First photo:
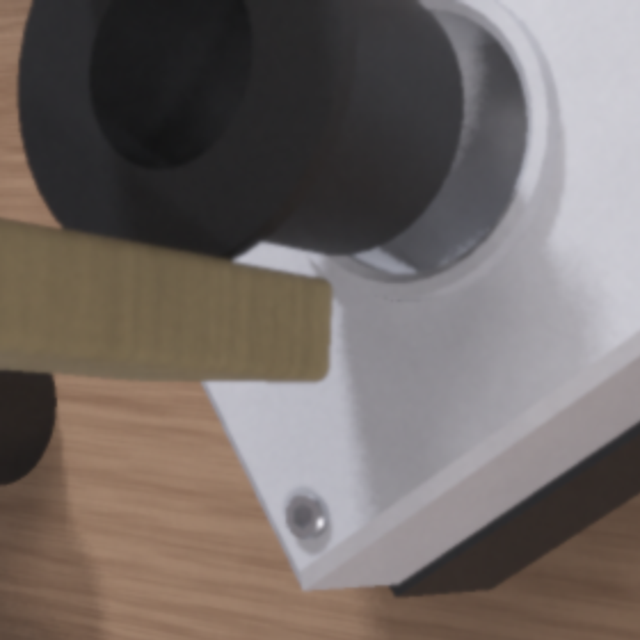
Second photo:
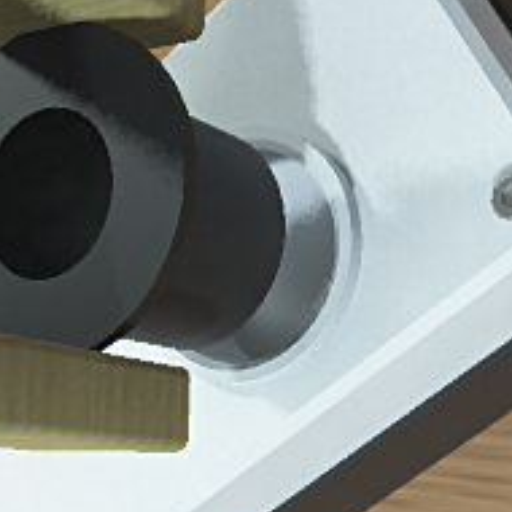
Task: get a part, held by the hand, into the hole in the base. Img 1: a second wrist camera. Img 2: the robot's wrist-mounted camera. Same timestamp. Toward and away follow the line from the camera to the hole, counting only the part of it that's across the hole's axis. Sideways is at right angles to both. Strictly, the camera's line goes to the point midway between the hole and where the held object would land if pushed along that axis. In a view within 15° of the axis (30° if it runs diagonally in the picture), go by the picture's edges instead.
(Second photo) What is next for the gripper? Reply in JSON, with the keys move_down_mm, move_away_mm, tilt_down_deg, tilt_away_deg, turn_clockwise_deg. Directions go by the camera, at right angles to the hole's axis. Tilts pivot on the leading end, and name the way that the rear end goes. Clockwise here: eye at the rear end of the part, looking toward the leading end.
{"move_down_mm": 0.0, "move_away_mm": 0.1, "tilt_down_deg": 0, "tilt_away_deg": 0, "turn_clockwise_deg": 0}
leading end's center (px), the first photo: [346, 121]
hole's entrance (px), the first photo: [404, 140]
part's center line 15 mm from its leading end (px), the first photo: [246, 89]
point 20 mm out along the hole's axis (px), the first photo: [280, 100]
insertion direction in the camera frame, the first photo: [0.59, -0.02, 0.81]
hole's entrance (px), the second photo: [236, 255]
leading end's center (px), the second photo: [191, 241]
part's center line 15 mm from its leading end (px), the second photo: [108, 214]
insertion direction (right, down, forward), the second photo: [0.59, -0.02, 0.81]
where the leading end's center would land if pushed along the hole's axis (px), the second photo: [237, 256]
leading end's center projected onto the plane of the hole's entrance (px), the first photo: [403, 140]
